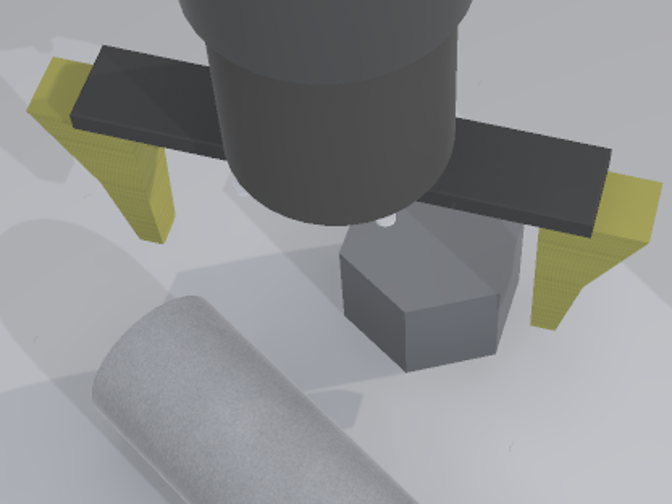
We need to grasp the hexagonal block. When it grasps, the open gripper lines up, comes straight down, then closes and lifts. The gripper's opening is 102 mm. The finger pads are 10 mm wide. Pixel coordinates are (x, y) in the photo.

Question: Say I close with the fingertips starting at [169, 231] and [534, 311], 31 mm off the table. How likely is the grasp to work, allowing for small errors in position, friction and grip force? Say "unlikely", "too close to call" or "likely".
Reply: too close to call
